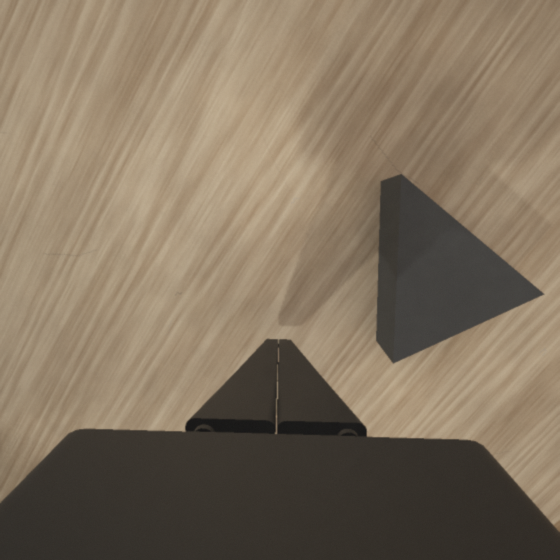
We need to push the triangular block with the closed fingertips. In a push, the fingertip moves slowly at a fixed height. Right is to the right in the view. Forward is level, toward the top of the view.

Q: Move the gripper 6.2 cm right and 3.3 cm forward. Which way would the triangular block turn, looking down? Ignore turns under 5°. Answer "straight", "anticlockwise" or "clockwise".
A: straight

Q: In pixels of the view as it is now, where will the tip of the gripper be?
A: (403, 281)

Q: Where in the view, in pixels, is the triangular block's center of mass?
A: (432, 275)

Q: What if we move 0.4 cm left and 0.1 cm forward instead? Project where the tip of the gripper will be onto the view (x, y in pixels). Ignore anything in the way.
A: (270, 342)

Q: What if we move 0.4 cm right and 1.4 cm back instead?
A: (286, 368)

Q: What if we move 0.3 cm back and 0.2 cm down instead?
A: (278, 347)
